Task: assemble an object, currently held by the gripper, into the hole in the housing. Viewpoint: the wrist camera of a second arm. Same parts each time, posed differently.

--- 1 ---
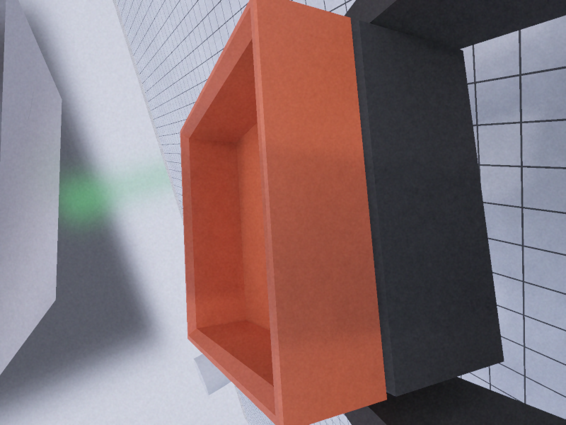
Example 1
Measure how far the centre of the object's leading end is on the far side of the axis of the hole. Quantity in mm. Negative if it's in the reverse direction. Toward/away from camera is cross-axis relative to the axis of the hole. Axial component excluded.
-2.7

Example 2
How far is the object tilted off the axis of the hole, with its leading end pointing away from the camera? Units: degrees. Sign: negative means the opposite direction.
-0.7

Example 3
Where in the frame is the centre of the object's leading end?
[39, 191]

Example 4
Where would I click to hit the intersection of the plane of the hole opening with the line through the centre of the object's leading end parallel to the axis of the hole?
[212, 193]

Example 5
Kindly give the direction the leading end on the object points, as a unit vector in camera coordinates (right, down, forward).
[0.90, 0.02, 0.43]

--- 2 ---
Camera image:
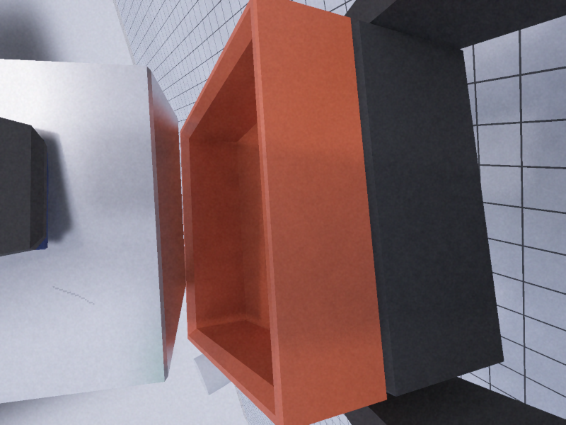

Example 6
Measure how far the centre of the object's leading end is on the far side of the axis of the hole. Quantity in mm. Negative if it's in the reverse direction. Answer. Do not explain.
+2.5

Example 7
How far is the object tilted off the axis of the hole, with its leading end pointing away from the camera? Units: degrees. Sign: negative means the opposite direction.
-14.5

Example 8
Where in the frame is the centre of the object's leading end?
[174, 213]

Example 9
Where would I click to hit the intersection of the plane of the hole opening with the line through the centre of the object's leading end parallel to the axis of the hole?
[207, 213]

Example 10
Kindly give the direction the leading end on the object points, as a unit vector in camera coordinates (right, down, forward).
[0.98, -0.04, 0.21]
